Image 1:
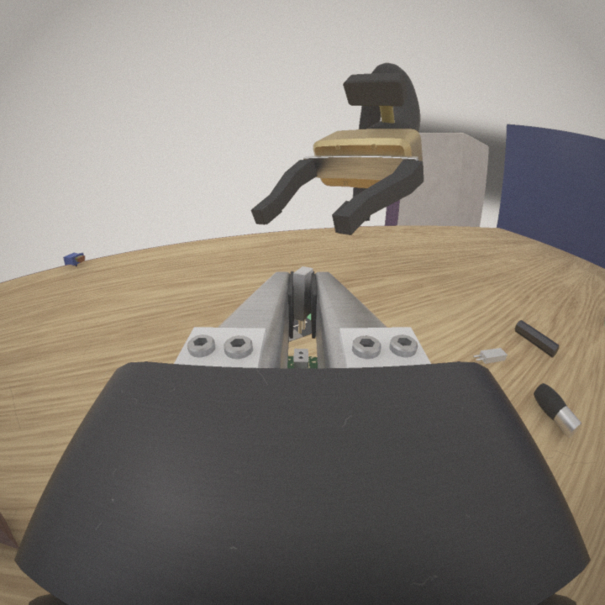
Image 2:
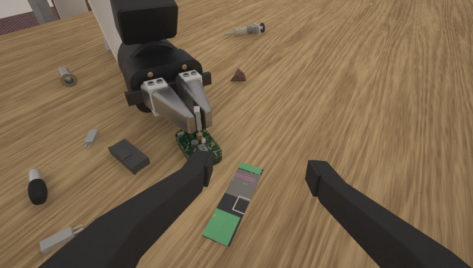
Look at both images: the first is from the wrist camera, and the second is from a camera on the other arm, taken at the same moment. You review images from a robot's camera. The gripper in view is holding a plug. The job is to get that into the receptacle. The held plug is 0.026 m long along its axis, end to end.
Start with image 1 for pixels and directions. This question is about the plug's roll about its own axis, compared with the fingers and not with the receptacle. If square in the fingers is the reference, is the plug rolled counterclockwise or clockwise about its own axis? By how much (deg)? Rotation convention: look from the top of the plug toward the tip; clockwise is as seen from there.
Hard to tell from this view: probably between 31° clockwise and 5° counterclockwise. A closer look or another angle would help.
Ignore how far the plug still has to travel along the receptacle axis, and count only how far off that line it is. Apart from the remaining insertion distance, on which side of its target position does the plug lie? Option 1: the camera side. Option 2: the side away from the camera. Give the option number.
1
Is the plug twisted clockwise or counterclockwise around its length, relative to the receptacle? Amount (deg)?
Can't tell exactly from this view: somewhere between 29° clockwise and 7° counterclockwise. I'd look again from closer, or from another side.
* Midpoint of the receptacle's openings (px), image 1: (301, 355)
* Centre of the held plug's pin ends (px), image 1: (301, 330)
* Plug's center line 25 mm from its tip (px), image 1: (303, 273)
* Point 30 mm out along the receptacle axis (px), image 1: (302, 293)
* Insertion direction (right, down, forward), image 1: [-0.03, 0.90, 0.44]
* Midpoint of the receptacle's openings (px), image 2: (202, 147)
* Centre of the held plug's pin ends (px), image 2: (199, 133)
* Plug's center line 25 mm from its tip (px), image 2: (196, 110)
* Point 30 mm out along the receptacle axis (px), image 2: (199, 121)
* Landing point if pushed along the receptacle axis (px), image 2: (201, 145)
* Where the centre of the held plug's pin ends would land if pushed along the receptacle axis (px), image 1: (300, 359)
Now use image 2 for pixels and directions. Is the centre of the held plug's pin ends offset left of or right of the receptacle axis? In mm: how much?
Left, 1.1 mm
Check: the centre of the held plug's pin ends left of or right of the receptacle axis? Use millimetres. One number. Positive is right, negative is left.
-1.1
